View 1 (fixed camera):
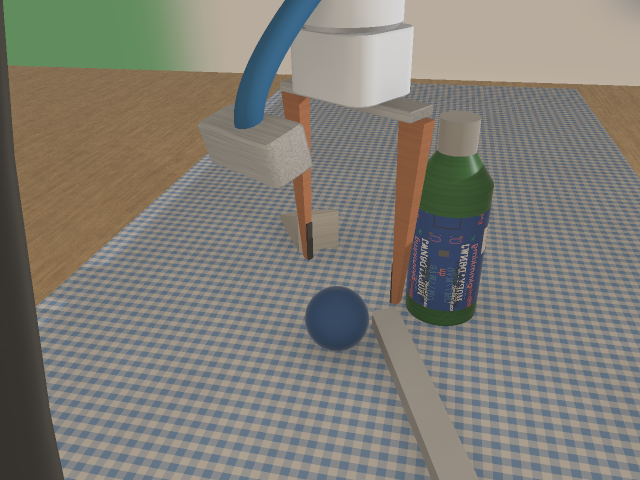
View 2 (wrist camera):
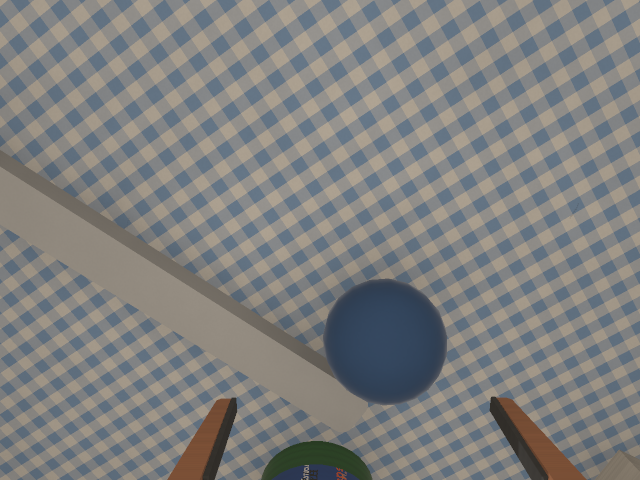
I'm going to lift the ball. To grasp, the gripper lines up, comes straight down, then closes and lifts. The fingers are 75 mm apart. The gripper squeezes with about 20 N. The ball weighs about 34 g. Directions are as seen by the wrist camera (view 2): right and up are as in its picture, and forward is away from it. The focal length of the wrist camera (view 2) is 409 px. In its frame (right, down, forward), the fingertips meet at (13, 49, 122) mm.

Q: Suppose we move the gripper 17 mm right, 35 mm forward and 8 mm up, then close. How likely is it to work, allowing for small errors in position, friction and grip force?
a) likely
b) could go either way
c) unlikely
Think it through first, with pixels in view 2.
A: Open fingertips: (299, 346) and (496, 345)
Their height above the table: 28 mm
Way in: clear.
The fingers overlap it by 20 mm from their tips.
Width at the pads: 45 mm
Once gripped, the pads press on it about 10° from head-on.
Weight: about 34 g
Center of mass: (383, 339), 0 mm horizontally from the middle of where it's gripped
The pads can hold that.
Answer: a

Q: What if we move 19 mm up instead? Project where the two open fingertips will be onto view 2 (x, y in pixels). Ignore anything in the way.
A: (237, 340) and (489, 338)

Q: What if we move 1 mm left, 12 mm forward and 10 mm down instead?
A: (241, 421) and (472, 420)

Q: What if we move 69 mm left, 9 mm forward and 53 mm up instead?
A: (28, 227) and (261, 224)

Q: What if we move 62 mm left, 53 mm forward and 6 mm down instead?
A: (118, 367) and (292, 367)

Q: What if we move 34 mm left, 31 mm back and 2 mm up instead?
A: (57, 450) and (396, 450)
